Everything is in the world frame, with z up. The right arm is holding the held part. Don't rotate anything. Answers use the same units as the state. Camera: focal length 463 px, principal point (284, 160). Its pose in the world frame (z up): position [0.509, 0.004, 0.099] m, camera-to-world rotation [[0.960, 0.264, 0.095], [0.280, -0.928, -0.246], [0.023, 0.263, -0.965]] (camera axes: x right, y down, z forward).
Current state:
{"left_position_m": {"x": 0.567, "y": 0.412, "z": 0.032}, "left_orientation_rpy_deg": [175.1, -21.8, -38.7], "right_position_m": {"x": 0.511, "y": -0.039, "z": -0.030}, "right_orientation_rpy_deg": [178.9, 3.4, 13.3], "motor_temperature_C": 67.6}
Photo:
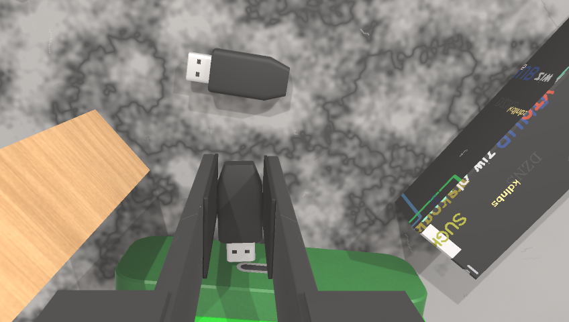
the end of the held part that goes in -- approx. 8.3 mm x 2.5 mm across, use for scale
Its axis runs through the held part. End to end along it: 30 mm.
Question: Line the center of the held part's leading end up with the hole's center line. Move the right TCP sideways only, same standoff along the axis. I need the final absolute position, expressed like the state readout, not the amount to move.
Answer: {"x": 0.515, "y": -0.038, "z": -0.030}
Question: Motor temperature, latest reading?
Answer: 67.6 C
